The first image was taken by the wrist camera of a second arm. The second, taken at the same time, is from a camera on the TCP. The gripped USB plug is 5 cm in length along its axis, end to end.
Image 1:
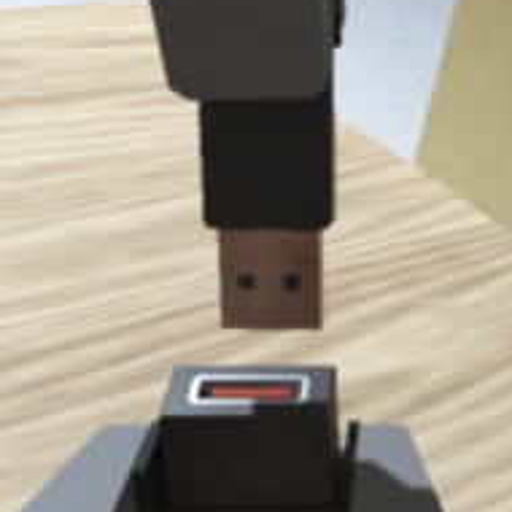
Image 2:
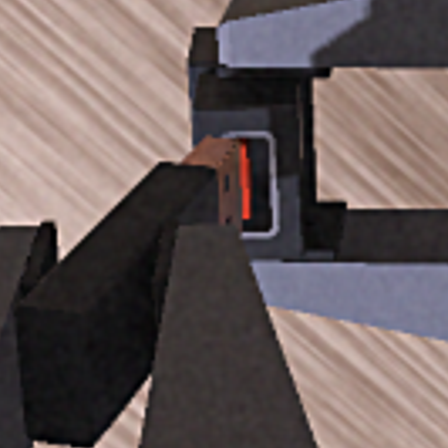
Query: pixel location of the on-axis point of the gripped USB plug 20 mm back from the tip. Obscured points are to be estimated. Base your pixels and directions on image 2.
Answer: [165, 251]

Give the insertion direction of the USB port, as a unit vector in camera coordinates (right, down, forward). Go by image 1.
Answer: [0.00, 0.82, 0.58]

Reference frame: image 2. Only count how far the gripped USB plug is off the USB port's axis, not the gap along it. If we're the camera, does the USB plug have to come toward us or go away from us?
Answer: away from us

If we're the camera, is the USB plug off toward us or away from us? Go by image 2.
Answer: toward us

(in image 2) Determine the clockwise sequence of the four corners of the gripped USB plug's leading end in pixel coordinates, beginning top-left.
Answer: [204, 135], [241, 139], [243, 232], [208, 228]

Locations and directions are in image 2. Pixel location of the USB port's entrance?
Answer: [249, 185]

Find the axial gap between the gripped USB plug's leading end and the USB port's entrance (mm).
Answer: 7.3 mm

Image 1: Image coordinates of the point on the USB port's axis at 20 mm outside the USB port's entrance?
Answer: [235, 236]

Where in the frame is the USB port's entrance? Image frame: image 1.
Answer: [249, 389]

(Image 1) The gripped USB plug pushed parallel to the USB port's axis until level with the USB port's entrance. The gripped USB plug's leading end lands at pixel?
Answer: [277, 378]

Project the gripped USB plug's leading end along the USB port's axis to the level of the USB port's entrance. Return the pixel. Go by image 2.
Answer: [227, 162]

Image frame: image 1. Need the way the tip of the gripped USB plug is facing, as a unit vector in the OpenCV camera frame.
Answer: [-0.01, 0.94, 0.33]

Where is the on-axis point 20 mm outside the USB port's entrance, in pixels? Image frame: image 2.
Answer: [243, 252]

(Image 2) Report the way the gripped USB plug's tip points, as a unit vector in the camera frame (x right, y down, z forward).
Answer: [0.27, -0.42, 0.87]

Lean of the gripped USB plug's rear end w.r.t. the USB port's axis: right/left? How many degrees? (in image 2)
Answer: left, 16 degrees

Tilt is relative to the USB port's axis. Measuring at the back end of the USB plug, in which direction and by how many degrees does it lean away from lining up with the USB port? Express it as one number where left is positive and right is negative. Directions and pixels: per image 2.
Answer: +16°

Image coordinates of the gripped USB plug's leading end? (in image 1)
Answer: [273, 326]

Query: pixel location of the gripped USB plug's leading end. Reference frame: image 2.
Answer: [224, 184]
